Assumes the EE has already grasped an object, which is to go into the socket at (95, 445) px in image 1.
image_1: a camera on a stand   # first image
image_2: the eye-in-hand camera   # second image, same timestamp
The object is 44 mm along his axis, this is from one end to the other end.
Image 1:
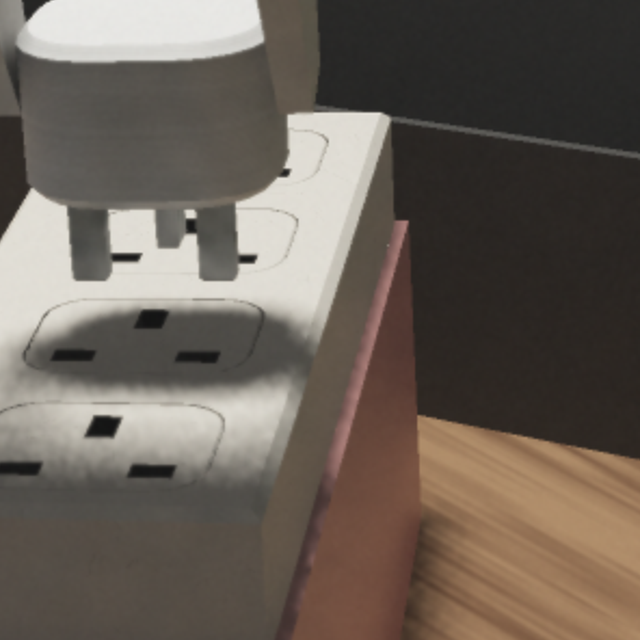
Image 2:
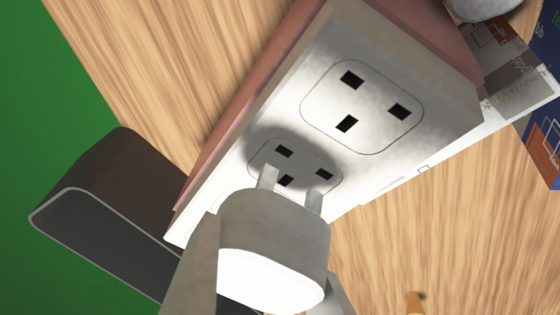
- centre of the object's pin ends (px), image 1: (164, 257)
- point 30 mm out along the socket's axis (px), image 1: (83, 275)
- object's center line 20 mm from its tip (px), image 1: (157, 148)
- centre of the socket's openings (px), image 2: (359, 112)
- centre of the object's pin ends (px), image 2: (281, 191)
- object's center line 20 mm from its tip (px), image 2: (271, 230)
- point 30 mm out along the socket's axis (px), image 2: (353, 170)
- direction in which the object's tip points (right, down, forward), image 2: [0.20, -0.72, 0.67]
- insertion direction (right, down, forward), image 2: [0.21, -0.71, 0.67]
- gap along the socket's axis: 17 mm
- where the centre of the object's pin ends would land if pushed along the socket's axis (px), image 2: (288, 163)
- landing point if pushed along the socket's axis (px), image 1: (170, 345)

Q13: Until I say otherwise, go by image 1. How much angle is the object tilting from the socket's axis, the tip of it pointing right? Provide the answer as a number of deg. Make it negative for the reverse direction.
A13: 0

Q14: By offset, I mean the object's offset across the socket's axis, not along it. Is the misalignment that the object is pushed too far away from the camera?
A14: Yes

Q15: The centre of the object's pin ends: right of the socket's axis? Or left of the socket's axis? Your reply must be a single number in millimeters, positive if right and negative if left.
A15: 14

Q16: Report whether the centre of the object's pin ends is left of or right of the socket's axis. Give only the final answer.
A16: right
